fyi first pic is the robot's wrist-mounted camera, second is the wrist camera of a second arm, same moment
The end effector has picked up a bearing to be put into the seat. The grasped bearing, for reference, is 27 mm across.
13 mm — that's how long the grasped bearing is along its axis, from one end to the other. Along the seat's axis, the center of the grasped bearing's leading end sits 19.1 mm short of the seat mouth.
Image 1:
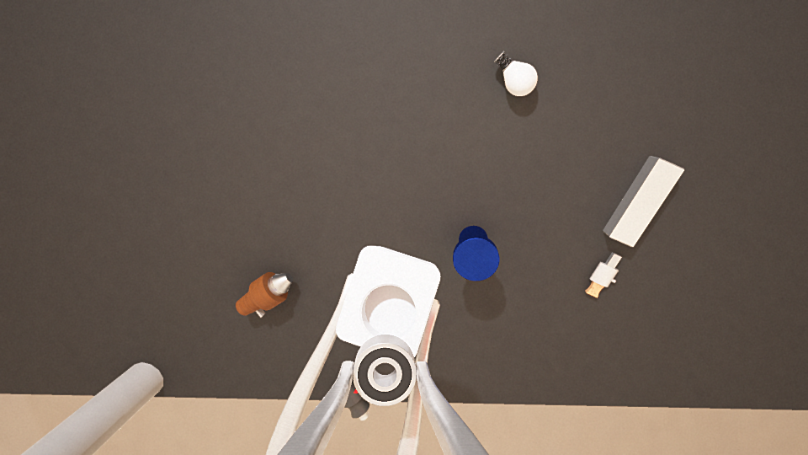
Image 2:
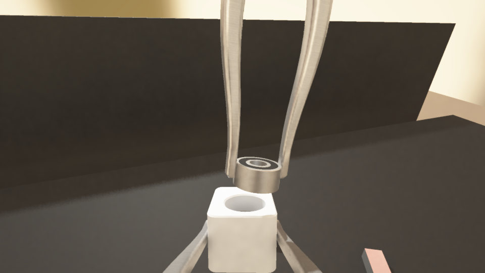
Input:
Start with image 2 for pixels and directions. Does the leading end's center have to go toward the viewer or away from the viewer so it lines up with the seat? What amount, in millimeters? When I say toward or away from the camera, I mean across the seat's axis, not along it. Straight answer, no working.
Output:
Away, 18.6 mm

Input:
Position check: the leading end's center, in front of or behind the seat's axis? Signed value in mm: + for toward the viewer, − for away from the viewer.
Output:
18.6

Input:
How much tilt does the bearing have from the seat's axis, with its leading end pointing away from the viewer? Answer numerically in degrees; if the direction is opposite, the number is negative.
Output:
2

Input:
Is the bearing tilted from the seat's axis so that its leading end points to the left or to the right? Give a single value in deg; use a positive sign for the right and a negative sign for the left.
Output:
-6

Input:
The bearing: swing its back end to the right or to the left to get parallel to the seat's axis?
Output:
Left

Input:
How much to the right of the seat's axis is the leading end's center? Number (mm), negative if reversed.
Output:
6.6

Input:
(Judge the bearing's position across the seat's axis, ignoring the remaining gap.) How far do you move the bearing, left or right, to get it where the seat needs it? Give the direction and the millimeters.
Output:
6.6 mm left
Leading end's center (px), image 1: [385, 363]
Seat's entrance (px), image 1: [388, 313]
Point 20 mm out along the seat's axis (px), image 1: [384, 320]
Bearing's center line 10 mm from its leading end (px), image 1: [384, 372]
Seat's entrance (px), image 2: [245, 201]
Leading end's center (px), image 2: [255, 184]
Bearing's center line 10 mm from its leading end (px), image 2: [257, 167]
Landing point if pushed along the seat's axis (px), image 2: [255, 214]
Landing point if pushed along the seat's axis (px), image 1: [388, 352]

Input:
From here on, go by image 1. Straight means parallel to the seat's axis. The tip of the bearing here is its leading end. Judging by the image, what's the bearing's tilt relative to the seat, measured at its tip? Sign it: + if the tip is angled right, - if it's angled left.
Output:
-6°
